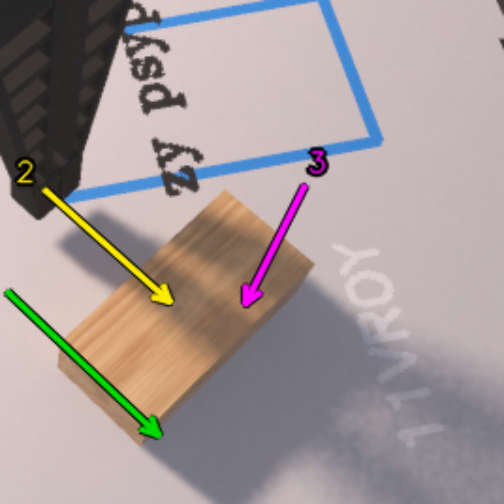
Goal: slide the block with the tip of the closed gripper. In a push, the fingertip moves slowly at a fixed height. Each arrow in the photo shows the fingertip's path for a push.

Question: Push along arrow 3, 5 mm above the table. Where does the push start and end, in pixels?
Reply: From (304, 186) to (245, 303)

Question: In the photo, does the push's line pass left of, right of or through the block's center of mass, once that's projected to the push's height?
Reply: Right of it

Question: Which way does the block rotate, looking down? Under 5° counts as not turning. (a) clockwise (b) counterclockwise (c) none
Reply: a
